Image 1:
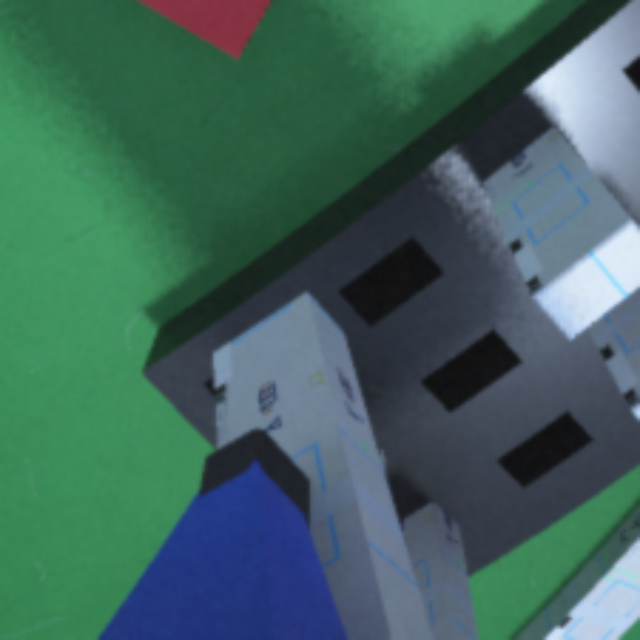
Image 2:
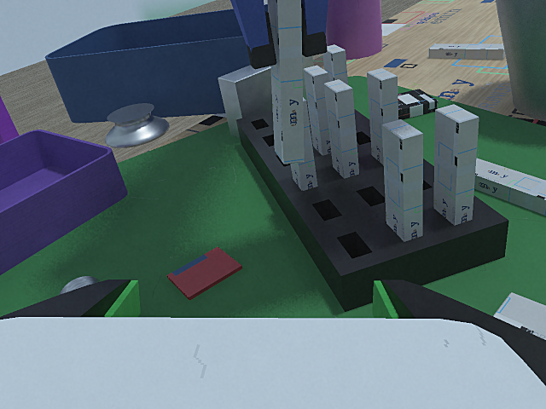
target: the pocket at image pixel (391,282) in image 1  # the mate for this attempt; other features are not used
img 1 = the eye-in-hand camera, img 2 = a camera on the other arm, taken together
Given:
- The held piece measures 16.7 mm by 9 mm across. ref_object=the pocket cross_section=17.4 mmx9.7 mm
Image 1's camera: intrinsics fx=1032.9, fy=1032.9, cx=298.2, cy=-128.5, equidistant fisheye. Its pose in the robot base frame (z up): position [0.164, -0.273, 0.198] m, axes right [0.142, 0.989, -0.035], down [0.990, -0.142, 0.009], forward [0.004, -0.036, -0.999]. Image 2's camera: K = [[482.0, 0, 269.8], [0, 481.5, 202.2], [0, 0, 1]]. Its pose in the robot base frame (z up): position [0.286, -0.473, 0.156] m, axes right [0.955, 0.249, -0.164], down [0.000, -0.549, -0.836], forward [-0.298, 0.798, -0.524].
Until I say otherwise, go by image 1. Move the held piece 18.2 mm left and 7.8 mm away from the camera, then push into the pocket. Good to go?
Not yet. That move goes the wrong way. Swing the held piece's rear end 7° left and 4° towards the camera, pivoting on its tip. Roll it 3° counterclockwise, as seen from its rear end. Move the held piece 18.2 mm right and 7.8 mm away from the camera. Then push it straight in.
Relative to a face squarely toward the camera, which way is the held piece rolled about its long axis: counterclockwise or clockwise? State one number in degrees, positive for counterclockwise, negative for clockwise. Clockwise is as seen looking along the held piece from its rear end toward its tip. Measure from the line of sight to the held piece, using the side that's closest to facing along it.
29
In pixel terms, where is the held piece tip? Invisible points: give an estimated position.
(278, 342)
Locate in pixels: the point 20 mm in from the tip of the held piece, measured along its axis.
(291, 418)
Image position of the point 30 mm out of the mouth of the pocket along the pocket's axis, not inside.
(400, 356)
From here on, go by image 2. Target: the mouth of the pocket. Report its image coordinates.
(326, 209)
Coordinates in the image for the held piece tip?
(288, 156)
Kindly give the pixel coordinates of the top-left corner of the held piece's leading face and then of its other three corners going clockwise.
(275, 151), (293, 149), (302, 161), (284, 164)
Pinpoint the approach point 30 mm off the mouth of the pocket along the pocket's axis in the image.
(320, 157)
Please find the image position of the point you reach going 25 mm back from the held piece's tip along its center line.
(287, 100)
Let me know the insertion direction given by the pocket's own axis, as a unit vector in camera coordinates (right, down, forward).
[0.16, 0.84, 0.52]
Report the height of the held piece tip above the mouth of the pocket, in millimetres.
39.7
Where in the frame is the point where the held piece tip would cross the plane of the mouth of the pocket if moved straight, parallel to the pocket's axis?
(300, 229)
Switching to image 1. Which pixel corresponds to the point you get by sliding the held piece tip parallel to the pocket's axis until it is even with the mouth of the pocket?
(290, 245)
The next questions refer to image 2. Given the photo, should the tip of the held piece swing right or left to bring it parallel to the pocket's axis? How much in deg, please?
7° right
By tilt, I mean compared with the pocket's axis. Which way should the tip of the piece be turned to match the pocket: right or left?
Right
